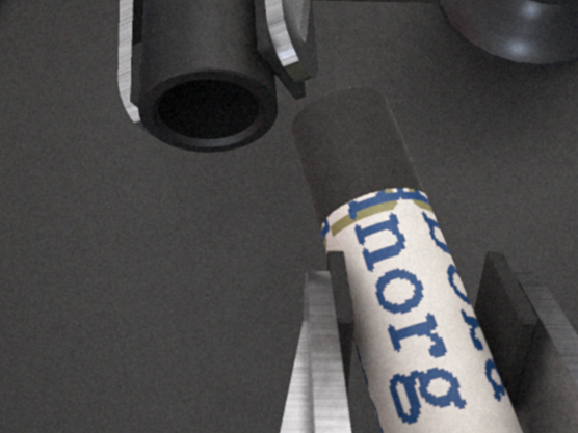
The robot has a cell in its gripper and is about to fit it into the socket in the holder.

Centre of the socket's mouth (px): (208, 115)
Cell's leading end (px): (339, 118)
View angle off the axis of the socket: 53.5 degrees
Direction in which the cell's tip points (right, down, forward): [-0.22, -0.85, 0.47]
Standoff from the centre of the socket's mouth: 6.6 mm
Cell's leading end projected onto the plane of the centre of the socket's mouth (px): (335, 89)
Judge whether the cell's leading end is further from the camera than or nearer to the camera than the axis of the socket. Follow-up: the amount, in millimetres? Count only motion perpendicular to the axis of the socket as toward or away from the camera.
Nearer, 4.8 mm
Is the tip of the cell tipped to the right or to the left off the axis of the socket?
Left
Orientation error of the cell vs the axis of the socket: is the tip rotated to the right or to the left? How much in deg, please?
Left, 9.6 degrees
